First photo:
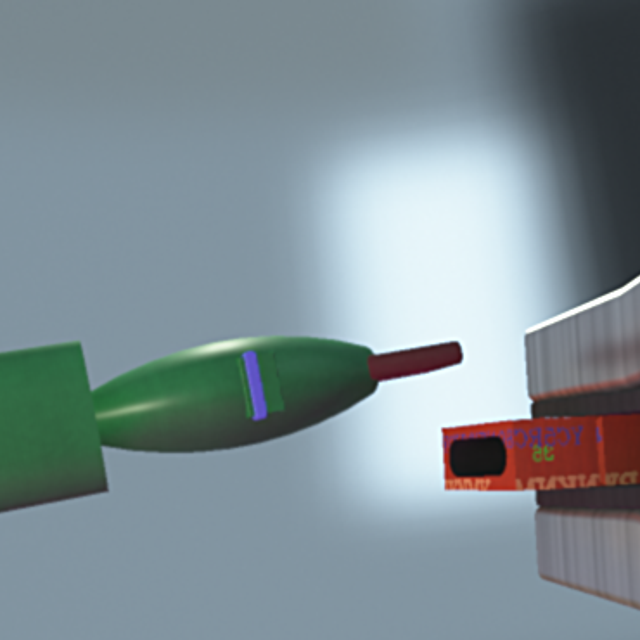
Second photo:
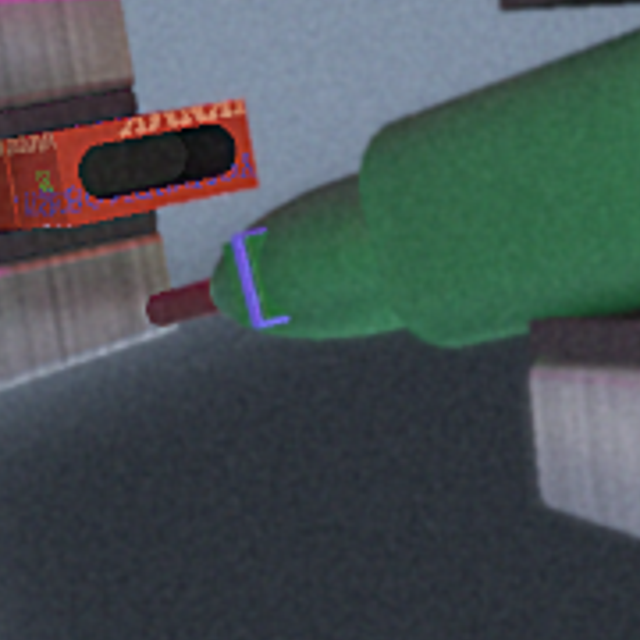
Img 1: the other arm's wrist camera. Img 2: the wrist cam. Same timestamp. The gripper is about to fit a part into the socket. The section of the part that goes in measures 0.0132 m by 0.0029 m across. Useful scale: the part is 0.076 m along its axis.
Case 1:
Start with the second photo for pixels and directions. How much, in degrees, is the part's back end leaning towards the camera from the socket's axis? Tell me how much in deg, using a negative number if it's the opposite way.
-4
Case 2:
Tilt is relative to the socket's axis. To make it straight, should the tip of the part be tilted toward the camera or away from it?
The tip should be tilted 4° away from the camera.
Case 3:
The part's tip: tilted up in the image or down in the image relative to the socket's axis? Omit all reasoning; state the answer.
down
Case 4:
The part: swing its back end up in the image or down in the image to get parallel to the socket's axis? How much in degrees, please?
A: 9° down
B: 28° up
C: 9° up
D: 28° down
A
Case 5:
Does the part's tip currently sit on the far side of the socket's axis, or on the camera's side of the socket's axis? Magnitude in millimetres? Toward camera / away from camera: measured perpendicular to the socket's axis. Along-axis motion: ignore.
far side, 2.9 mm
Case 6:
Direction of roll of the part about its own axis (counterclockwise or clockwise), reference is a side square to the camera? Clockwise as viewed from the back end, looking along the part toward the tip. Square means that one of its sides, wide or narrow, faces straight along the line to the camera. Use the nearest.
clockwise
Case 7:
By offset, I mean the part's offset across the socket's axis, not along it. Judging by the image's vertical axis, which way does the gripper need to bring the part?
Up
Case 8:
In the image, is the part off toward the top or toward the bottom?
Bottom
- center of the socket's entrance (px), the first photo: (476, 457)
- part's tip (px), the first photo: (443, 357)
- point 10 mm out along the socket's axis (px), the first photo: (398, 461)
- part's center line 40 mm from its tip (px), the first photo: (102, 417)
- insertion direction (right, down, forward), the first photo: [0.93, -0.03, 0.37]
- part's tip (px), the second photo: (209, 298)
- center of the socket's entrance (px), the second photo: (158, 161)
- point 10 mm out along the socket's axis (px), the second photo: (211, 155)
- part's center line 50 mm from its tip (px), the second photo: (597, 187)
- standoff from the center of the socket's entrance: 3.0 mm
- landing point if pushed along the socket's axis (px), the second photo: (194, 298)
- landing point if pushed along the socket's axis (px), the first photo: (466, 356)
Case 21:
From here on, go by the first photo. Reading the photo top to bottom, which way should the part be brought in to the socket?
Toward the bottom
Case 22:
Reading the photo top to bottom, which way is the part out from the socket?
Toward the top
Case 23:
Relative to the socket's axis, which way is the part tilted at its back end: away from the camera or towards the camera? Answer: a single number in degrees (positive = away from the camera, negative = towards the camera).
5
